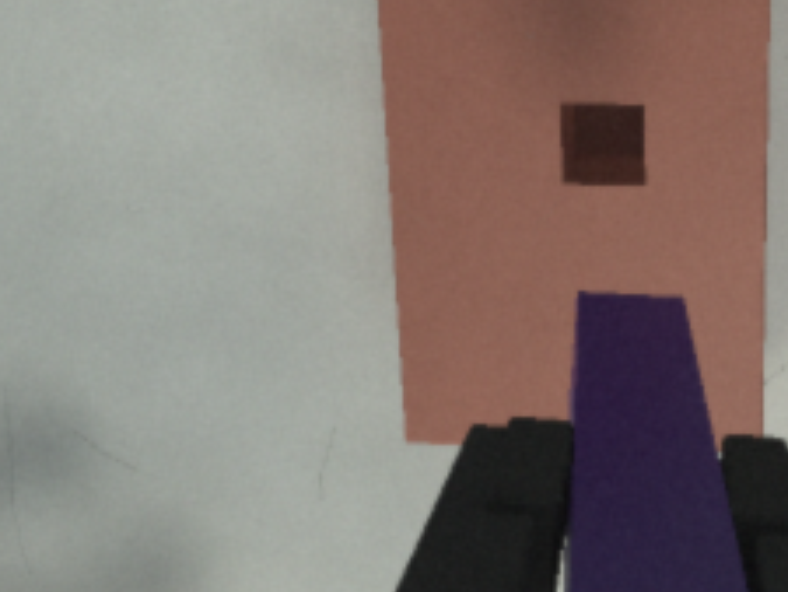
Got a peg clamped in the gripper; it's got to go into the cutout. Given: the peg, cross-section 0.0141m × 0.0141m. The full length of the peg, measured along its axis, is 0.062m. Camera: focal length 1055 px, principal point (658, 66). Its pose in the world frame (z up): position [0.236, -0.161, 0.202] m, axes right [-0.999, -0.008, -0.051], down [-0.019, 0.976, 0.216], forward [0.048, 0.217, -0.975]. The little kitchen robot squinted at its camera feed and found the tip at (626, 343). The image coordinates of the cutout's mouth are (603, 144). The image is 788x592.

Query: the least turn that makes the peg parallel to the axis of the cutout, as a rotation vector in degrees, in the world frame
[-1, 7, 0]

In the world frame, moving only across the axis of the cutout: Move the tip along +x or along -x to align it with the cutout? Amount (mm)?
+x, 7.6 mm

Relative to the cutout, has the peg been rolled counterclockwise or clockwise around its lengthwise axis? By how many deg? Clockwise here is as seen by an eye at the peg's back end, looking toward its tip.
Clockwise, 5.3 deg

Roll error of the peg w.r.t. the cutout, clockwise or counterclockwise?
Clockwise

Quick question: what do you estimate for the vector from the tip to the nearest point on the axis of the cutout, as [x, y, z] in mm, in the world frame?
[7.6, -14.2, 0.0]

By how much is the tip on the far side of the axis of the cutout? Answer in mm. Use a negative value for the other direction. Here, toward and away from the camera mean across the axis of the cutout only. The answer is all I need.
12.1

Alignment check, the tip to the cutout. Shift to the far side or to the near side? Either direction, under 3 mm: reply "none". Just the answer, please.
Near side

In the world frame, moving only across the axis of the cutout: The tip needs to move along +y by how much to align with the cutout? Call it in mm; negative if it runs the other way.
-14.2

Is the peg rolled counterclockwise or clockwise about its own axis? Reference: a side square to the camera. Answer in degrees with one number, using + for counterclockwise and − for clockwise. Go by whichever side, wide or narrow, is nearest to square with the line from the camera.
-8.9

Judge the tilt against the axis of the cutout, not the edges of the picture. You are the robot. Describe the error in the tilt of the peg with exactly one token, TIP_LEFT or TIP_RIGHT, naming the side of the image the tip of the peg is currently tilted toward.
TIP_LEFT

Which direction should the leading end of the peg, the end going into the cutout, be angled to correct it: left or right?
right

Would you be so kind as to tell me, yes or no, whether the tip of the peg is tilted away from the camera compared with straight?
Yes
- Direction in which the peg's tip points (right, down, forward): [-0.07, -0.20, 0.98]
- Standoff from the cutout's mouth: 44.1 mm
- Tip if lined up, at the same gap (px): (568, 241)
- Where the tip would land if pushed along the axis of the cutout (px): (646, 224)
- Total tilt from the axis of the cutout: 6.8 deg
